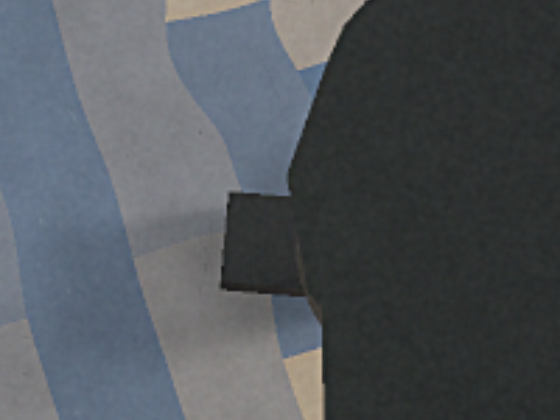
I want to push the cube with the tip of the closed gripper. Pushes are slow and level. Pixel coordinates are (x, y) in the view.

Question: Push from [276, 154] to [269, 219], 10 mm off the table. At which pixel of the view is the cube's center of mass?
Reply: [267, 246]

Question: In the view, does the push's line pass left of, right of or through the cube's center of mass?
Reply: Through it

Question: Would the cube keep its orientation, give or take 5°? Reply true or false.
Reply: true
